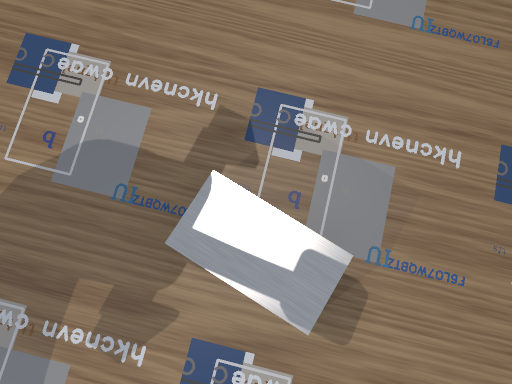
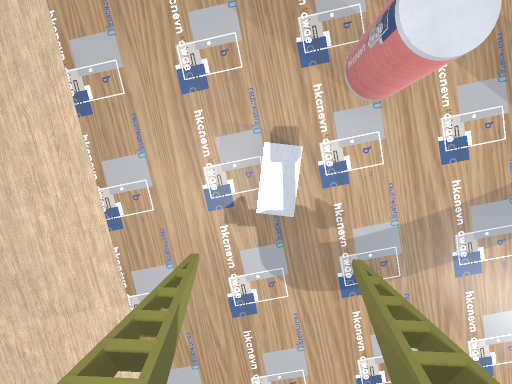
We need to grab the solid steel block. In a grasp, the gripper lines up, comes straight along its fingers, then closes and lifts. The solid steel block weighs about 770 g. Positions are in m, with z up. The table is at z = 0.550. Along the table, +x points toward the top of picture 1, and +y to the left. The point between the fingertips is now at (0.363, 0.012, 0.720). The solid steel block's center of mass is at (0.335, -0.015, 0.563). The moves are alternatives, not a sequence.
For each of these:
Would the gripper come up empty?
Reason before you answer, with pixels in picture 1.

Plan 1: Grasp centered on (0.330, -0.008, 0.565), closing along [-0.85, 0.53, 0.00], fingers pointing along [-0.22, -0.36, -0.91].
Open fingertips: (200, 331) and (286, 191)
Their height above the table: 0.015 m
Way in: clear.
The fingers overlap it by 0.014 m from their tips.
Width at the pads: 0.044 m
Once gripped, the pads press on it head-on.
Weight: about 770 g
Center of mass: (258, 250)
The pads can hold that.
Answer: No

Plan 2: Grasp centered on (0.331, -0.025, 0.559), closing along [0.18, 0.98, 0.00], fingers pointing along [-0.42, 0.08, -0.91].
Open fingertips: (199, 242) and (353, 271)
Their height above the table: 0.009 m
Way in: a finger hits the solid steel block at (198, 219).
Answer: Yes
